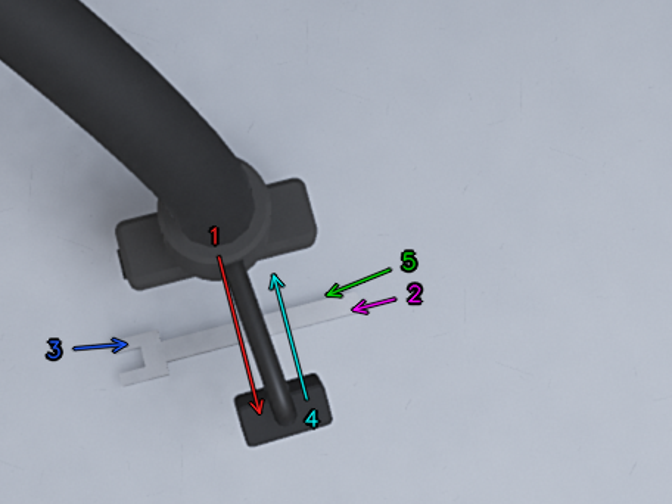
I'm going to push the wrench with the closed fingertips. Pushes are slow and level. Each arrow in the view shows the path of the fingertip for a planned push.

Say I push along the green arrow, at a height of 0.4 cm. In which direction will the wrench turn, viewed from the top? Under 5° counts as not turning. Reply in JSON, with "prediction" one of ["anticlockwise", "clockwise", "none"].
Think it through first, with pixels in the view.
The push goes from (389, 269) to (327, 294).
In the view, it goes mostly left.
The center of mass is at (227, 335).
The push's line passes through the center of mass.
Pushing left, through the center of mass, slides it with almost no turn.
Answer: {"prediction": "none"}
